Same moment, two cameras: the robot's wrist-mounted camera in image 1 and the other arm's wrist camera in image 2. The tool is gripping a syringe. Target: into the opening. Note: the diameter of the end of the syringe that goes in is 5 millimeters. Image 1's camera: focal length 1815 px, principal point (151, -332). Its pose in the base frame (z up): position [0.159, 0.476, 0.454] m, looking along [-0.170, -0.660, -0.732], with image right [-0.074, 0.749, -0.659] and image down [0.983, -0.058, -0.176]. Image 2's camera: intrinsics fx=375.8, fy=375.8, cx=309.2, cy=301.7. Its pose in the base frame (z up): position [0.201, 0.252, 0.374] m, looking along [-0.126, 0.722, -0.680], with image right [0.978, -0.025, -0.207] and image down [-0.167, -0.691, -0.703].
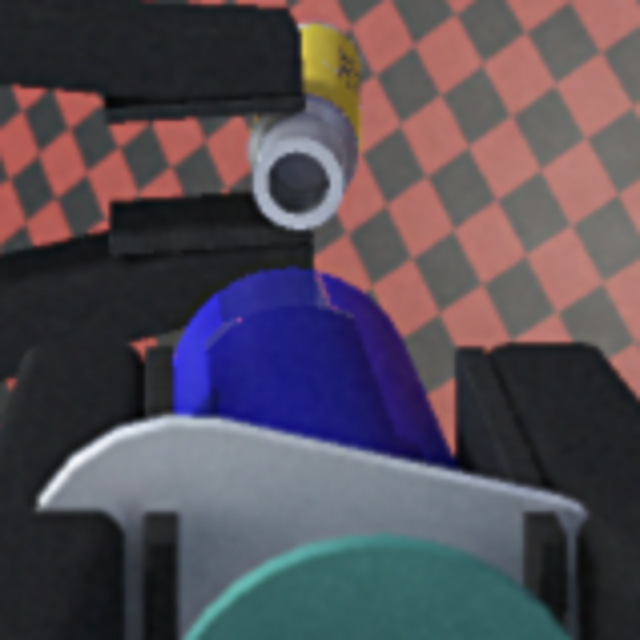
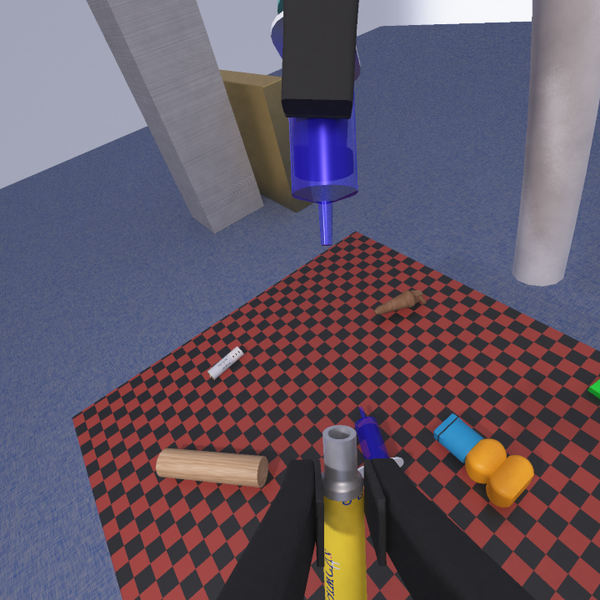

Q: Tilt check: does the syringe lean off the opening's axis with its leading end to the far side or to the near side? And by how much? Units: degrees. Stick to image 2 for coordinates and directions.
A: 7° to the near side
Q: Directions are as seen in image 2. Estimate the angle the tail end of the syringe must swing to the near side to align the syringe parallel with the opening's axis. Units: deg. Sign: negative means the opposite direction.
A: 7
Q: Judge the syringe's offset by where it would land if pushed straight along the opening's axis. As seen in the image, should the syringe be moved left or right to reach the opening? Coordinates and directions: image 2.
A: Right
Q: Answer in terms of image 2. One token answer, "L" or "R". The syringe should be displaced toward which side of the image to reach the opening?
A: R
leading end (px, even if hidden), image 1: (278, 330)
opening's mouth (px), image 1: (298, 183)
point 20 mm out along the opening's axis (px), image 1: (292, 220)
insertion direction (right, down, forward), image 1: [0.12, 0.04, 0.99]
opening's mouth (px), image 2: (339, 433)
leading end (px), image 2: (326, 245)
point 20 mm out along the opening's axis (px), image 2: (337, 382)
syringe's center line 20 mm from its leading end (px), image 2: (324, 187)
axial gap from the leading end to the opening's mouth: 69.9 mm
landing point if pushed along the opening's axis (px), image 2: (334, 432)
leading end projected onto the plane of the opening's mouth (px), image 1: (302, 171)
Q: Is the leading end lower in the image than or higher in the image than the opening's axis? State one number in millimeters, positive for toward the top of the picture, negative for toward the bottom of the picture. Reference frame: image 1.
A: 1.7
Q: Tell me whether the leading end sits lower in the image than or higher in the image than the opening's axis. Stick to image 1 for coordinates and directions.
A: higher
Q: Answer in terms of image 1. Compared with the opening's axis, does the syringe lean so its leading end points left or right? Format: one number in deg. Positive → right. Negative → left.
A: -7
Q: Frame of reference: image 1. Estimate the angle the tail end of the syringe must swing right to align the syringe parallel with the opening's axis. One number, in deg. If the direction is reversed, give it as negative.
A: -7
